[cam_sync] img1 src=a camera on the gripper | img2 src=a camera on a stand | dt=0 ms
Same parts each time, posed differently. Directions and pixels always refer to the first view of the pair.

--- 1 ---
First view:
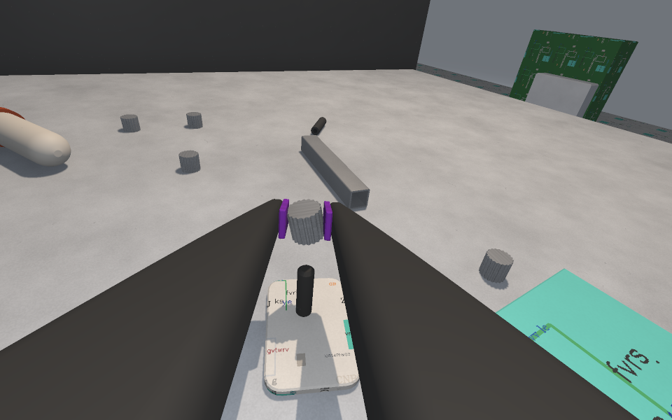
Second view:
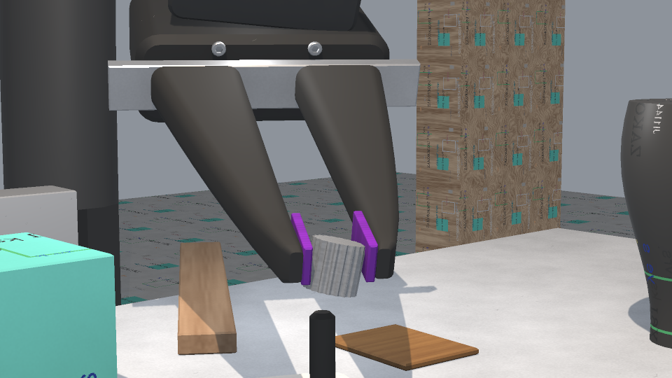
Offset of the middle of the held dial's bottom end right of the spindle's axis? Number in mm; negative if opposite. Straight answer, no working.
0.2
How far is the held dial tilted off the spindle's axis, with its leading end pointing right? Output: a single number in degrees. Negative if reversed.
12
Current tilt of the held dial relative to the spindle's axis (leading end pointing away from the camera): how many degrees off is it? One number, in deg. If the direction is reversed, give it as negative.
1
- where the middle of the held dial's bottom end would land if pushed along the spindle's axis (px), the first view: (307, 249)
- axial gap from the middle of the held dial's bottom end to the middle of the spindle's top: 8.3 mm

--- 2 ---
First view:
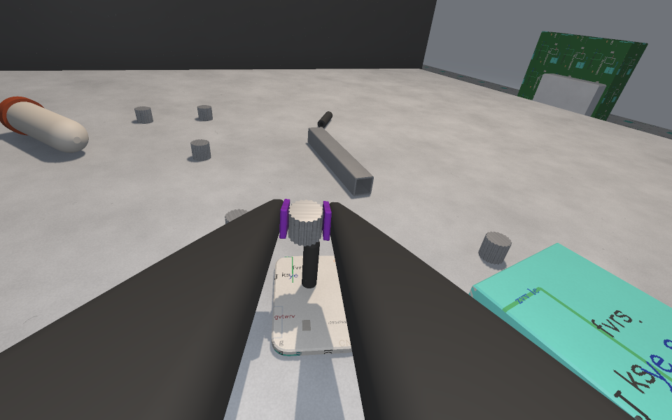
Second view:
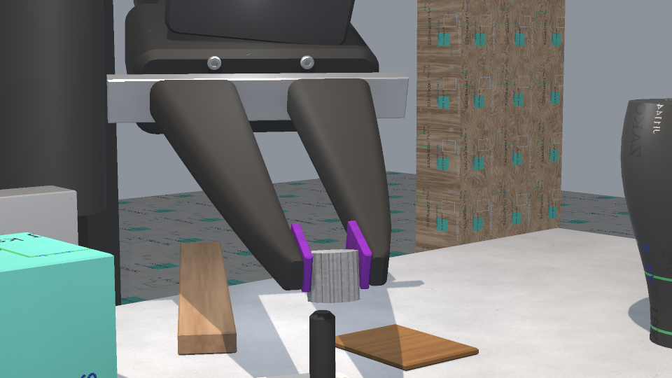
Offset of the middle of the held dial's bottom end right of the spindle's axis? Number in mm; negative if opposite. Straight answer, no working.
-3.2
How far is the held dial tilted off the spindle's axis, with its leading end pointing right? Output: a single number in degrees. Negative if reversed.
0
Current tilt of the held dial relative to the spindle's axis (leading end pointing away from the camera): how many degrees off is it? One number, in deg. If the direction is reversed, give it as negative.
7
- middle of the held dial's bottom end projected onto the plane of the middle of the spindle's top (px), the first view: (304, 240)
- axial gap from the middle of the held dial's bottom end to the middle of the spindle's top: 3.0 mm

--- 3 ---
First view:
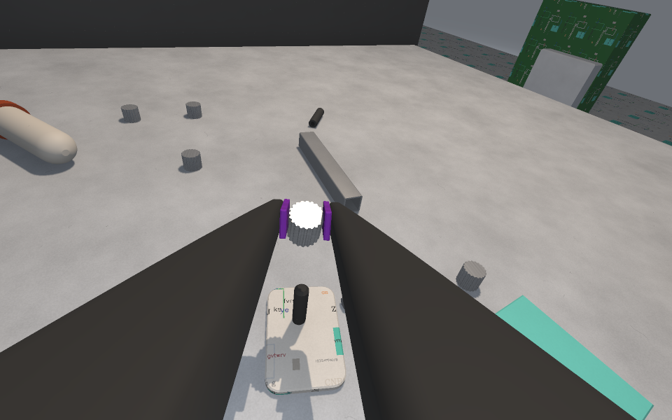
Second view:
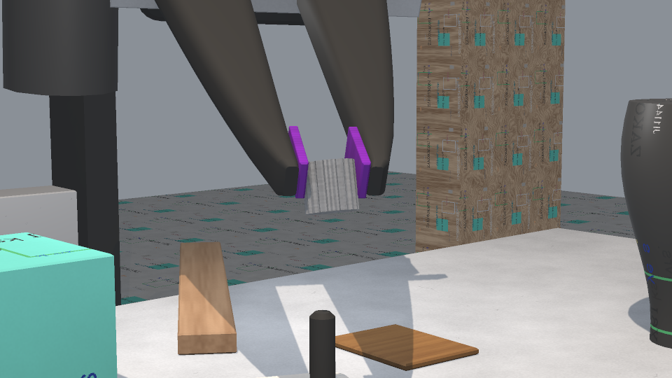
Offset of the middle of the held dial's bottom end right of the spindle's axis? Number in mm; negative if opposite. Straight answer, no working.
-1.5
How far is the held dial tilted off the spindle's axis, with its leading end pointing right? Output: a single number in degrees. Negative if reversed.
-3
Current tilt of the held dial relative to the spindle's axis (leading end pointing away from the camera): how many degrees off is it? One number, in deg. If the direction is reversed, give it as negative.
12
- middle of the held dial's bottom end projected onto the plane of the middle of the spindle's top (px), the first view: (299, 275)
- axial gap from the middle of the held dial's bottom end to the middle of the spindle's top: 28.2 mm

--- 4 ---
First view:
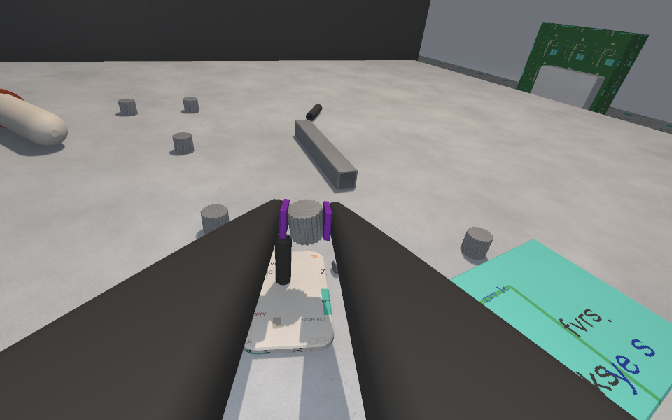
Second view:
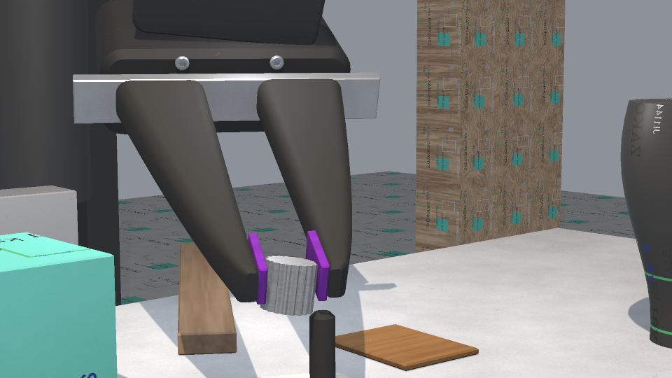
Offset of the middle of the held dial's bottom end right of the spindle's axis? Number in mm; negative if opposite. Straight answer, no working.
9.9
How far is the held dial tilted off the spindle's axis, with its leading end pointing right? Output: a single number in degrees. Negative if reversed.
7
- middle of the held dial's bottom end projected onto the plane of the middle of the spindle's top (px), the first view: (307, 236)
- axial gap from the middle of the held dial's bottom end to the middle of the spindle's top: 1.2 mm

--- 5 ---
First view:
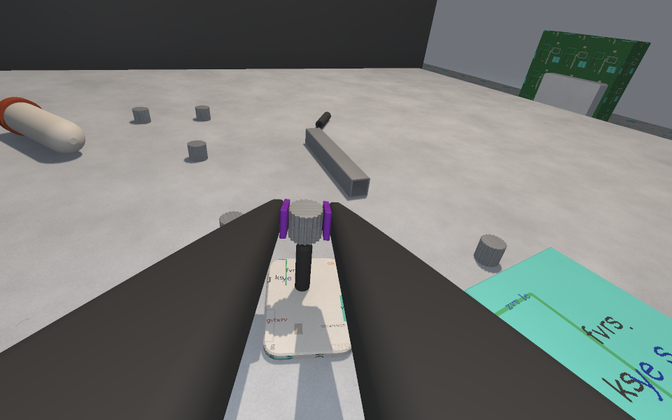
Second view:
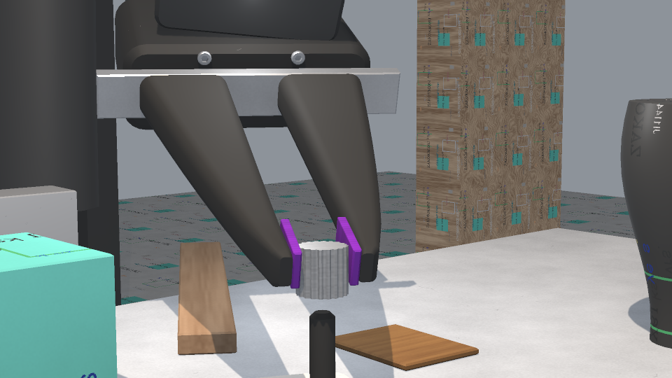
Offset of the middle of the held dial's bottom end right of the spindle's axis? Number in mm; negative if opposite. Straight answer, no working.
0.0
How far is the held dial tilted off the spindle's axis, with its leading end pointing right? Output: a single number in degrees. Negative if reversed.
0
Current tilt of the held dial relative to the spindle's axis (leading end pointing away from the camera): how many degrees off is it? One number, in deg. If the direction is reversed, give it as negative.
0
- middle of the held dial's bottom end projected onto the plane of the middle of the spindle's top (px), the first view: (304, 243)
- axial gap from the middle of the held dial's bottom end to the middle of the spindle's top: 4.9 mm

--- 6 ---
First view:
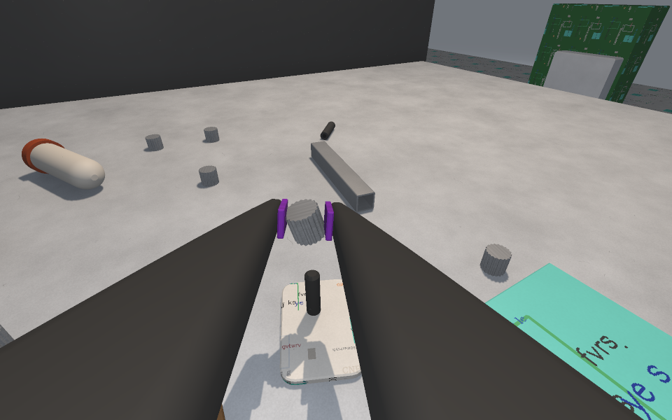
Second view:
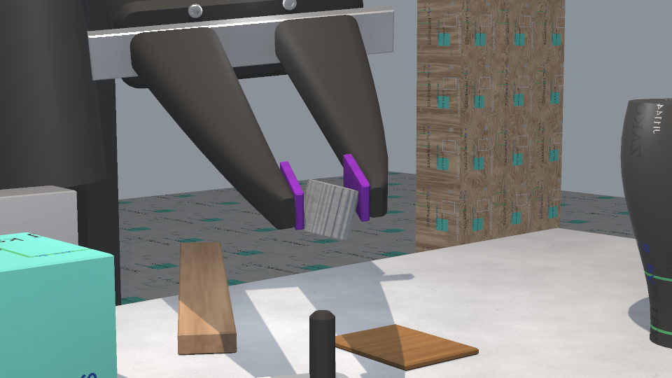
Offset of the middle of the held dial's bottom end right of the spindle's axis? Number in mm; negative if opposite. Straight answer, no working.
0.2
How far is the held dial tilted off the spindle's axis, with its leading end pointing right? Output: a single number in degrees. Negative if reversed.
15
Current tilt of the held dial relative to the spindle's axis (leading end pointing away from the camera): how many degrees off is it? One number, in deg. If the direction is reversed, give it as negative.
2
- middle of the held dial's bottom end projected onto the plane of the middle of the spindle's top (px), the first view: (312, 271)
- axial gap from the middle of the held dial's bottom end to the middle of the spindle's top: 21.6 mm
